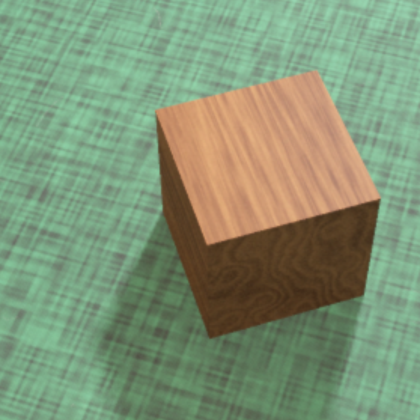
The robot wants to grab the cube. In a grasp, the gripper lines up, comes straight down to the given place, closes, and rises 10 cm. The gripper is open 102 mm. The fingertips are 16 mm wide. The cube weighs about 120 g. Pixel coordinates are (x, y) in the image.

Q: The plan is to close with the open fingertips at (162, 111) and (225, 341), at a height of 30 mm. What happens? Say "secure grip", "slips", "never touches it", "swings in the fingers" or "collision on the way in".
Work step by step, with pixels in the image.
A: Way in: clear.
The fingers overlap it by 29 mm from their tips.
Width at the pads: 59 mm
Once gripped, the pads press on it head-on.
Weight: about 120 g
Center of mass: (262, 205), 27 mm horizontally from the middle of where it's gripped
The pads can hold that.
Answer: secure grip
